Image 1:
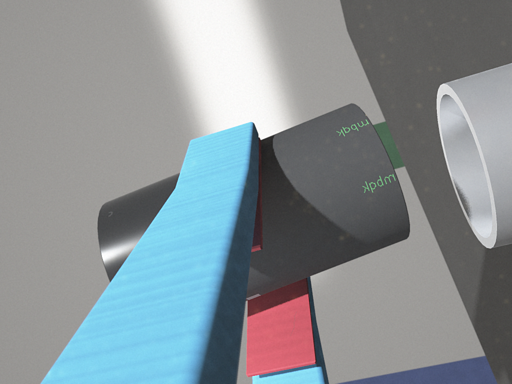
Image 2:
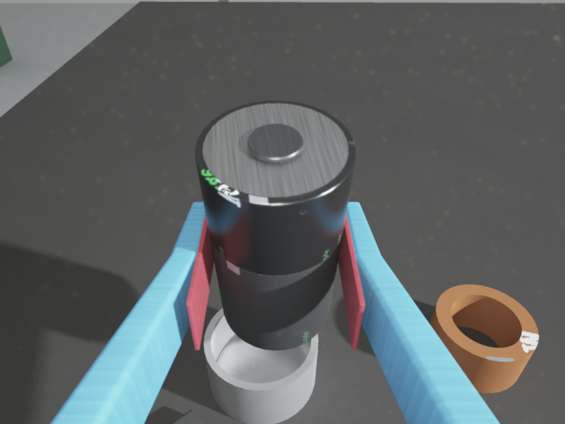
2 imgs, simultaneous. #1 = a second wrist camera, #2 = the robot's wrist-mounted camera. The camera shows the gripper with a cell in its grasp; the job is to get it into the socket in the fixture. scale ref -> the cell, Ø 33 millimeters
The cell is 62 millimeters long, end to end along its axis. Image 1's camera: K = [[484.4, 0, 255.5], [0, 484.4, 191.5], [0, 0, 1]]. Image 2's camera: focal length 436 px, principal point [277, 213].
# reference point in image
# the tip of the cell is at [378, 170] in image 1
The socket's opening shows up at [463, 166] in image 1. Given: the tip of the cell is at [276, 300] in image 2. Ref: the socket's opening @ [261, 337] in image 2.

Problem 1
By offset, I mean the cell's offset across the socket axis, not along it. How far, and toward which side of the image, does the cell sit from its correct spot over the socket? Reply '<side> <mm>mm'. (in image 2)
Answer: right 5.1mm
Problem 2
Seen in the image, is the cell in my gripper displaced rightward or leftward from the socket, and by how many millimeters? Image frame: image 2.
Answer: Rightward, 5.1 mm
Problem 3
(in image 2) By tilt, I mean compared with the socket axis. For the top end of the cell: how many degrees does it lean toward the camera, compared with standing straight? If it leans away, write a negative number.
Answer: +10.6°
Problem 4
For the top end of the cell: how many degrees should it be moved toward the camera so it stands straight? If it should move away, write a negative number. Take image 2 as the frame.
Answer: -10.6°
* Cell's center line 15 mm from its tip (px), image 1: [316, 195]
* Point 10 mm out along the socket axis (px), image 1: [418, 177]
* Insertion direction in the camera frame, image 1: [0.94, -0.26, -0.20]
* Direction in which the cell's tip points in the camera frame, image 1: [0.93, -0.37, -0.05]
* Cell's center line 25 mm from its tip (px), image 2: [276, 251]
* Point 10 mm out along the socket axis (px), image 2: [260, 318]
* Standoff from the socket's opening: 18.4 mm
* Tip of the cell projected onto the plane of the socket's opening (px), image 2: [276, 337]
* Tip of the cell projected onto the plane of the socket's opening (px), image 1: [461, 148]
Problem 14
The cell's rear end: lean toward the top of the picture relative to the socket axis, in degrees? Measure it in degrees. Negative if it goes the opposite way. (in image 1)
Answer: -6.5
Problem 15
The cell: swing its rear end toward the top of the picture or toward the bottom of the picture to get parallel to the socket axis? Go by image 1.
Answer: Up
